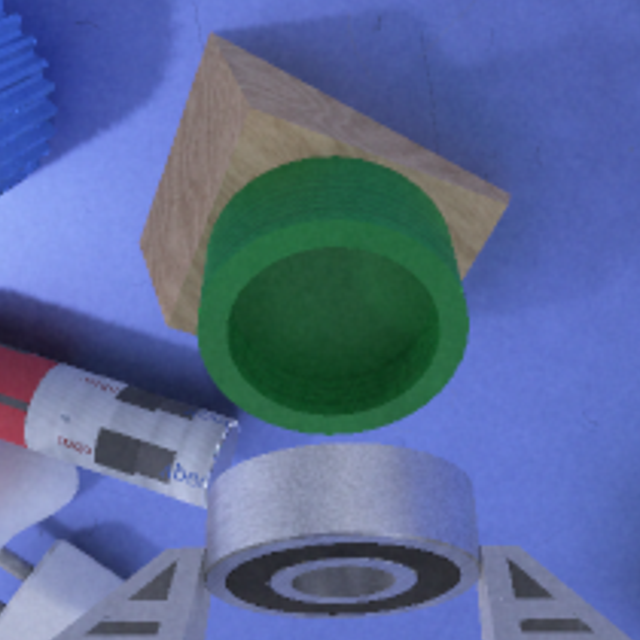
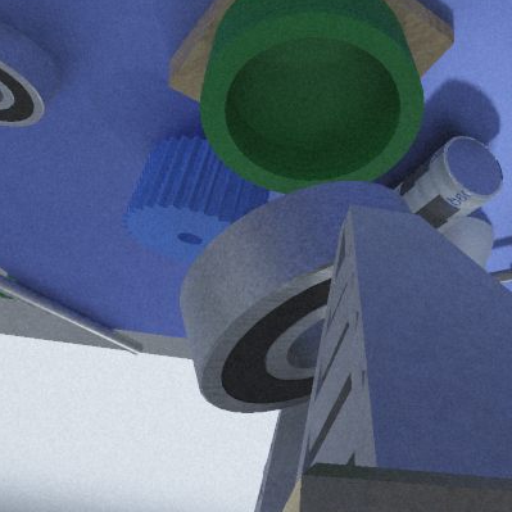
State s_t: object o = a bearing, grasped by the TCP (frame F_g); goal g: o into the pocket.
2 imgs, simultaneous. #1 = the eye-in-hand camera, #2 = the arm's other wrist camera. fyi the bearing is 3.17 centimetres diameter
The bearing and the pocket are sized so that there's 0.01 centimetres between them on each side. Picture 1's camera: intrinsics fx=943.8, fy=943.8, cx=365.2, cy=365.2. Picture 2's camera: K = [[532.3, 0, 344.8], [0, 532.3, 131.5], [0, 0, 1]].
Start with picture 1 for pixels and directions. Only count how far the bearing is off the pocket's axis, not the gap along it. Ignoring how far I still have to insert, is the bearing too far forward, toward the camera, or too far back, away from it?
It's too far forward.
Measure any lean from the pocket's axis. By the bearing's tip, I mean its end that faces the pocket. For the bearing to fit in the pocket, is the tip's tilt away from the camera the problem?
No
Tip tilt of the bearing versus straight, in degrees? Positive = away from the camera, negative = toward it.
-20°
